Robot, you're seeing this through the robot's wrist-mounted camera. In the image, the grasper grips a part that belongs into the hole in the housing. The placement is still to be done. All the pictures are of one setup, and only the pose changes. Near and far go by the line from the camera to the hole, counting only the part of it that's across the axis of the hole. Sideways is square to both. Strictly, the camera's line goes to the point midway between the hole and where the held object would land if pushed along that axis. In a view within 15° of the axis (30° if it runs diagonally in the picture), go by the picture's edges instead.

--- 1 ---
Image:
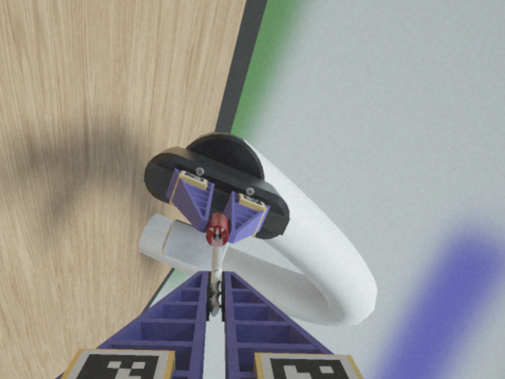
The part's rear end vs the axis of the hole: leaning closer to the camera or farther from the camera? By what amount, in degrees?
0.0°
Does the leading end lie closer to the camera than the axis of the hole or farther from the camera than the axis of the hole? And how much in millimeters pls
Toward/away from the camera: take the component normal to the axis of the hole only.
0.0 mm
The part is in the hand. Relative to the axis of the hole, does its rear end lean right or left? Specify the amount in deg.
0.0°
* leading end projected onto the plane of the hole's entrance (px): (217, 236)
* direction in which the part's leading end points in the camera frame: [0.01, -0.37, 0.93]
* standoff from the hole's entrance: 19.8 mm

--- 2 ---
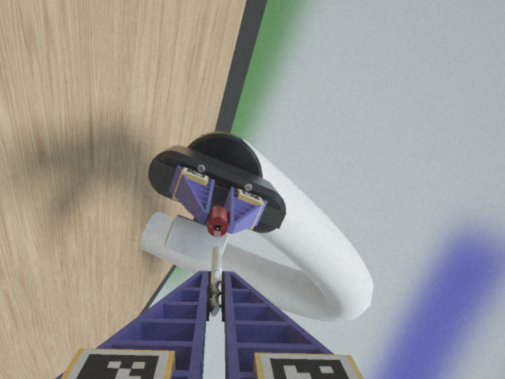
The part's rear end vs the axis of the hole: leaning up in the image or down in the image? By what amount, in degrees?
0.0°
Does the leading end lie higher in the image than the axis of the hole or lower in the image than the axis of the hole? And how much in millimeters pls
0.0 mm
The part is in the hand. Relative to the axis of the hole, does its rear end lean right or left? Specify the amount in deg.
0.0°
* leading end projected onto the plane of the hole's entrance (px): (217, 227)
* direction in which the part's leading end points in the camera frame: [0.01, -0.37, 0.93]
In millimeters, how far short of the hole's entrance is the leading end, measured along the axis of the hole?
Can't tell exactly when looking along the axis: roughly 28 to 49 mm. A side view would help.

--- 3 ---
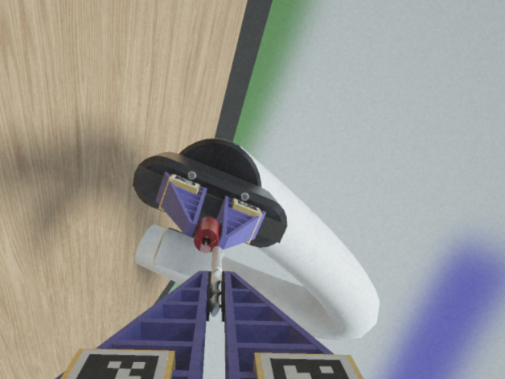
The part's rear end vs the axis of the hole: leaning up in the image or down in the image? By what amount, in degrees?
1.9° down
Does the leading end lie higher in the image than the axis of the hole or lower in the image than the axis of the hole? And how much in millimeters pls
2.5 mm lower
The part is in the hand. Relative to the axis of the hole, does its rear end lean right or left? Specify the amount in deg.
0.2° right
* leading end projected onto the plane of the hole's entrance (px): (217, 247)
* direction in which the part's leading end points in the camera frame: [0.01, -0.37, 0.93]
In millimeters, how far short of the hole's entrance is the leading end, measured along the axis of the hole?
Can't tell exactly when looking along the axis: roughly 0 to 15 mm. A side view would help.

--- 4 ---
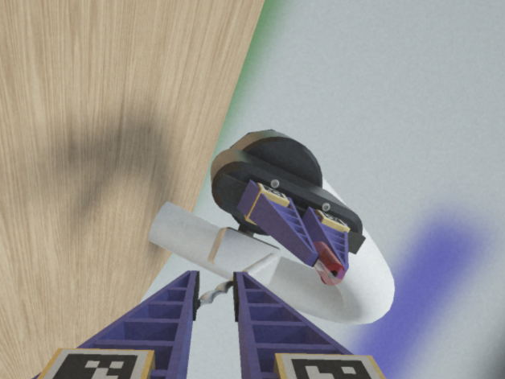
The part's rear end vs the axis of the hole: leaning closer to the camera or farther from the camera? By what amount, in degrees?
21.8° closer
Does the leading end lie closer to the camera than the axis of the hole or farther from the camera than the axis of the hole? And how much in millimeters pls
19.7 mm closer
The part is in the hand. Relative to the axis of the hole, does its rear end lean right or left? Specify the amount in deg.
23.5° left
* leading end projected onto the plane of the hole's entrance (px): (272, 256)
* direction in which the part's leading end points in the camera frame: [0.50, -0.29, 0.82]
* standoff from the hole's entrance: 0.9 mm

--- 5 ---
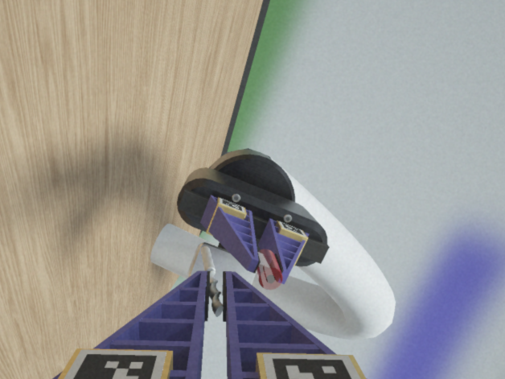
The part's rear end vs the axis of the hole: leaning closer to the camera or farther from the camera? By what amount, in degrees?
0.9° farther
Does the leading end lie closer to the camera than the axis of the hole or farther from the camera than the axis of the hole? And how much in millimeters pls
17.1 mm closer
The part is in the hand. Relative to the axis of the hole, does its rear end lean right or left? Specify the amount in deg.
5.9° right
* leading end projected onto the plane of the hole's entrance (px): (205, 247)
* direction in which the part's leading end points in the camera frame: [-0.09, -0.37, 0.93]
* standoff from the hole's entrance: 3.3 mm

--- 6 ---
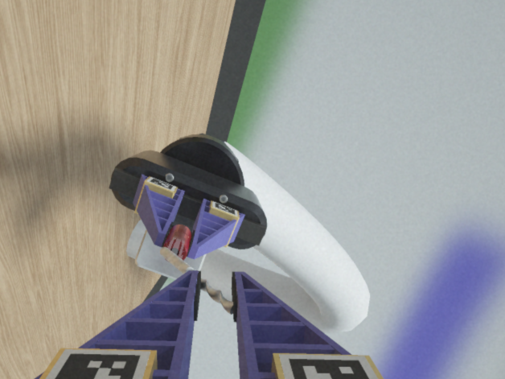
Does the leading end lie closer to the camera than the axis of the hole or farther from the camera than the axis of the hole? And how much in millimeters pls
0.5 mm closer
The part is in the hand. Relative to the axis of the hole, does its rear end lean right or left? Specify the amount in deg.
26.0° right
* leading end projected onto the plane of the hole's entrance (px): (165, 247)
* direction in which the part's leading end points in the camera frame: [-0.45, -0.35, 0.82]
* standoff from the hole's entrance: 4.8 mm

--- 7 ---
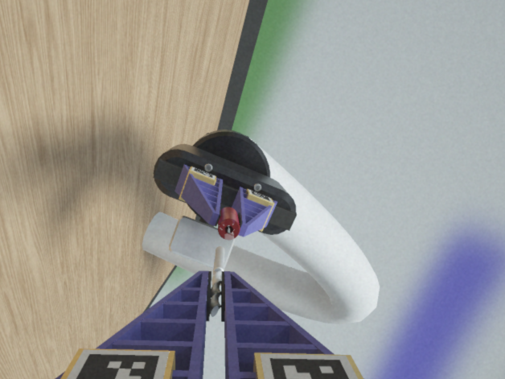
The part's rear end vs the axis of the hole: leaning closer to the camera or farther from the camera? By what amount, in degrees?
0.1° closer
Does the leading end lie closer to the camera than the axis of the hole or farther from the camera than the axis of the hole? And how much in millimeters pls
1.5 mm farther
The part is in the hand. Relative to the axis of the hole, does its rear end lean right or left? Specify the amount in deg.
1.6° left
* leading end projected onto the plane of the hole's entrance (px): (220, 233)
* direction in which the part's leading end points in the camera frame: [0.04, -0.37, 0.93]
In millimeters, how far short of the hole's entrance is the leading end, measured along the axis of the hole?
Can't tell exactly when looking along the axis: roughly 18 to 38 mm. A side view would help.

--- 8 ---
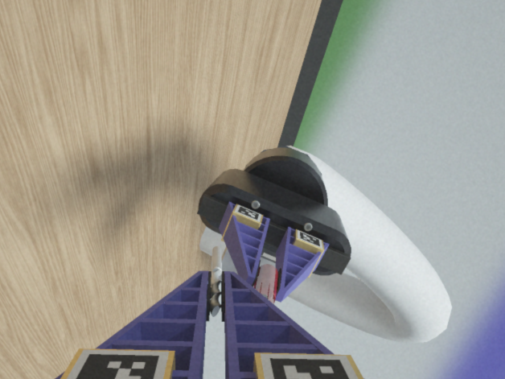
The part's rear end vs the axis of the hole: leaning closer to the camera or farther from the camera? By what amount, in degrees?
4.9° closer
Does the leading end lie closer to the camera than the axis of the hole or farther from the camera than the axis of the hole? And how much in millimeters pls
15.6 mm closer
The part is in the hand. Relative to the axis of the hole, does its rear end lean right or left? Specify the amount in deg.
8.5° right
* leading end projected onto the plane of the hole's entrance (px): (218, 248)
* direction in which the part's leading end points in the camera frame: [0.01, -0.37, 0.93]
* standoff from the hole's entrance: 2.6 mm
